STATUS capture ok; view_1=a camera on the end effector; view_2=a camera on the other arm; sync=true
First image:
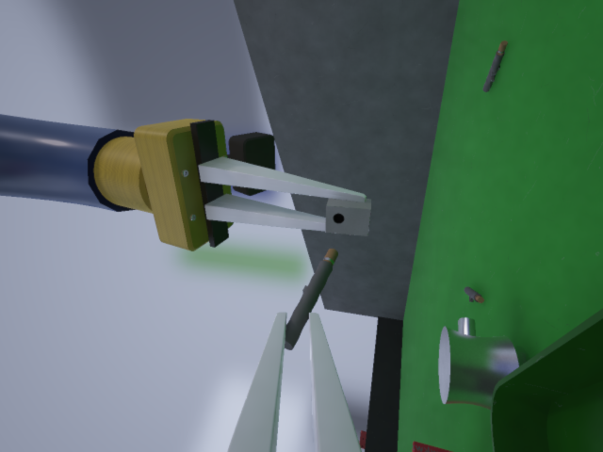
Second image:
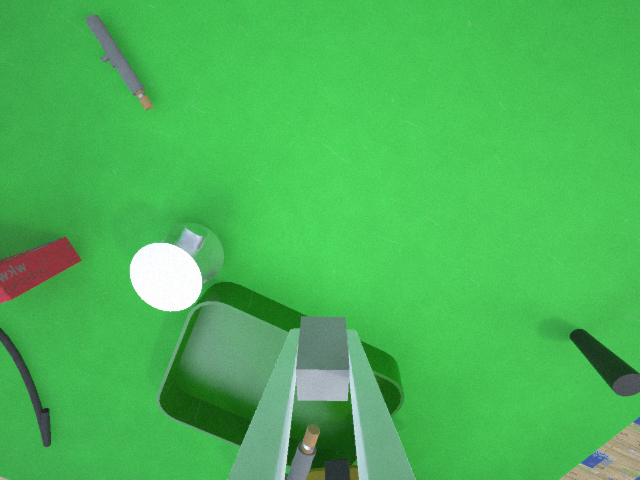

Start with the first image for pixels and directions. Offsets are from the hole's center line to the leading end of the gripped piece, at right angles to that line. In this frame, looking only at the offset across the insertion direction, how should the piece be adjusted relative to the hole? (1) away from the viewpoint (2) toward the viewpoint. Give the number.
2
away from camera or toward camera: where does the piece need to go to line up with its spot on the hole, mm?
toward camera, 5 mm
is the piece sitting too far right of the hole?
yes
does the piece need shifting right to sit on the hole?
no
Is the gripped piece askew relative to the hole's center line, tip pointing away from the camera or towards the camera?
towards
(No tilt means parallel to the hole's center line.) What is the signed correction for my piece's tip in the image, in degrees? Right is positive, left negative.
-12°
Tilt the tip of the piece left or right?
Left
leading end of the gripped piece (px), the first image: (333, 252)
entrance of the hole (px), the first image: (338, 218)
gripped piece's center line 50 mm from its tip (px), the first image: (289, 337)
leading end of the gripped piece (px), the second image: (313, 429)
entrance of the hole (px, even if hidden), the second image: (326, 382)
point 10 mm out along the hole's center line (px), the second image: (325, 399)
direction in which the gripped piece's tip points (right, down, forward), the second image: [0.28, -0.93, -0.22]
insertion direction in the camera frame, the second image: [0.00, -0.88, -0.47]
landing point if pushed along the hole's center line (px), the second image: (313, 380)
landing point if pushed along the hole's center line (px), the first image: (339, 225)
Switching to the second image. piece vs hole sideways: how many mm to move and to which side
5 mm, right
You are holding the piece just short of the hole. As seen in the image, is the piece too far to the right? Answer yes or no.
No
